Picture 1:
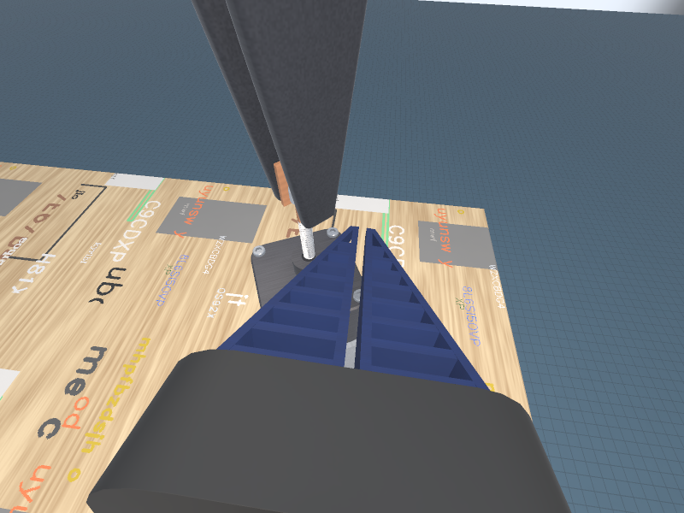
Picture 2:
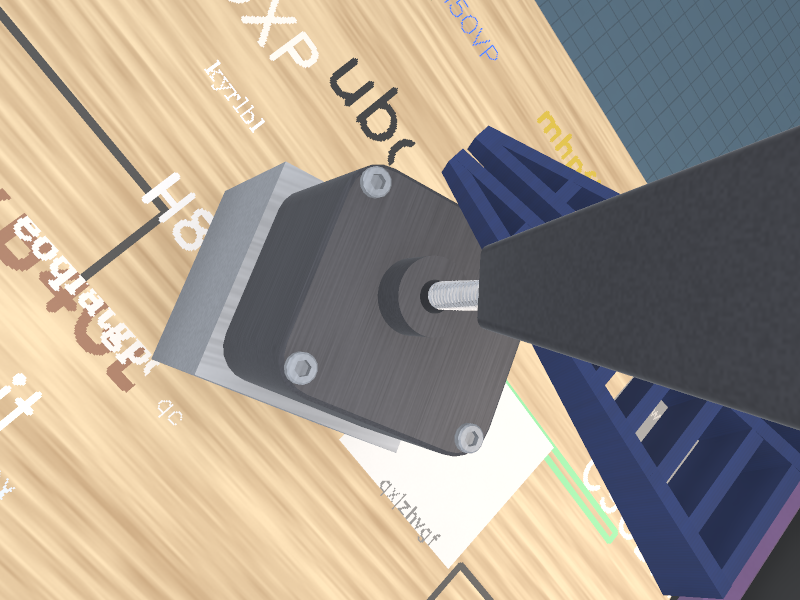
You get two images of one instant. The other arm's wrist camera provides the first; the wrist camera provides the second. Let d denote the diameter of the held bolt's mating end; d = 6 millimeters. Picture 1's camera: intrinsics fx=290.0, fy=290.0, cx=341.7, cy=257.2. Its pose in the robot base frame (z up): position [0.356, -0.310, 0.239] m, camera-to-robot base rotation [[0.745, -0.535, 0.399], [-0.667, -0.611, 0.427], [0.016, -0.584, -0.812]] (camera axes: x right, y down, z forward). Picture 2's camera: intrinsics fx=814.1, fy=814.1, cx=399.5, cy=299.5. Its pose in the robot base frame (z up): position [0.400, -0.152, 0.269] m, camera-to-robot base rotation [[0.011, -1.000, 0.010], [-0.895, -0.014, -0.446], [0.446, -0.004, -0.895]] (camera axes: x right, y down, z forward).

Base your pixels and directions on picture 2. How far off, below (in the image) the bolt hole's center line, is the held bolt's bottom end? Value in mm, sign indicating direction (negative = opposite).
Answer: 0
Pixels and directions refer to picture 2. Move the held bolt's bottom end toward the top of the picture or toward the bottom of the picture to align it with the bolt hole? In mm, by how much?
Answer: 0 mm
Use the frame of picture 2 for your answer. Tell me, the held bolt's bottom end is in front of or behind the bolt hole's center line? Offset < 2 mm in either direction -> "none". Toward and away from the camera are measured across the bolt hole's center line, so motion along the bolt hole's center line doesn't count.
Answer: none
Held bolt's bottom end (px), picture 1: (309, 254)
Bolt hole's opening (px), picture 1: (308, 255)
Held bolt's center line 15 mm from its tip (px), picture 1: (306, 235)
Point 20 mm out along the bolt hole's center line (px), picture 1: (305, 229)
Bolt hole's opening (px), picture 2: (435, 296)
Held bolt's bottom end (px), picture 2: (439, 295)
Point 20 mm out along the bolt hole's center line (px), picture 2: (486, 295)
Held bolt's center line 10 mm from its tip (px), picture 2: (464, 295)
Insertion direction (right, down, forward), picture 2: [-0.45, 0.00, 0.90]
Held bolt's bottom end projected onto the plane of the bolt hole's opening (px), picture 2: (437, 295)
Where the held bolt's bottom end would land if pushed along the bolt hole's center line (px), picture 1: (309, 256)
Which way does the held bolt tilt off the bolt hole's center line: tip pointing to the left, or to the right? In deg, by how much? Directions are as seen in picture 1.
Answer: 0°
